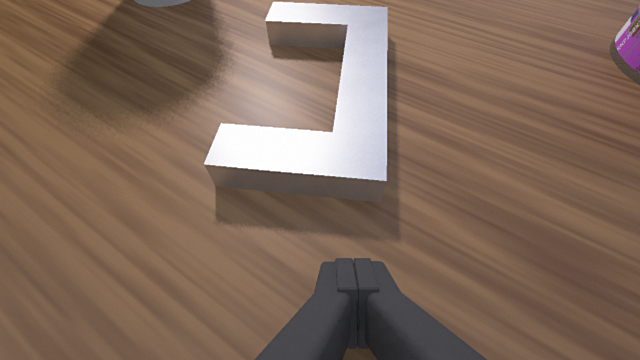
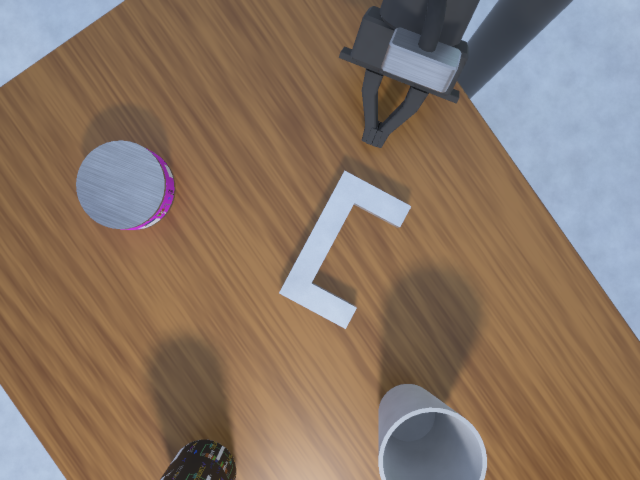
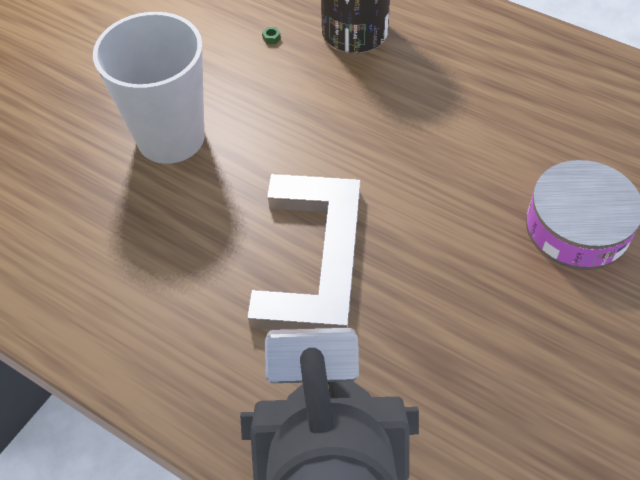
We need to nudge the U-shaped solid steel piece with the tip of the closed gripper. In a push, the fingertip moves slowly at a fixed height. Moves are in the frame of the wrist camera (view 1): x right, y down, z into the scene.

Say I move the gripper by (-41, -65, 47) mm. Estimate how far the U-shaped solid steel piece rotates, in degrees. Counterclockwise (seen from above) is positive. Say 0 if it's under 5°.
-17

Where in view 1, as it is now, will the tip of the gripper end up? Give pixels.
(259, 119)
